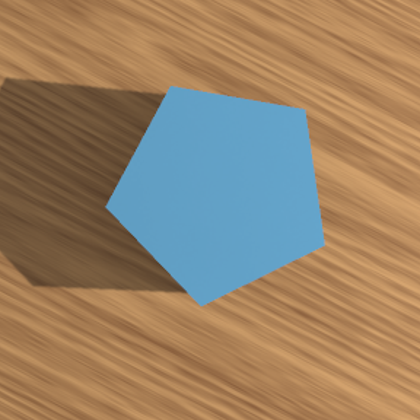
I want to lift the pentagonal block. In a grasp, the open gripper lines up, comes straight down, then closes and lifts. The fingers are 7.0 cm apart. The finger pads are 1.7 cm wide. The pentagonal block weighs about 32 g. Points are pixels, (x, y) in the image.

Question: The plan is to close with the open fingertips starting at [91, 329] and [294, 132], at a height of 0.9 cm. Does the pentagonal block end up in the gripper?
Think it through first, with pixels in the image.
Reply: Way in: a finger hits the pentagonal block at [284, 105].
Answer: No
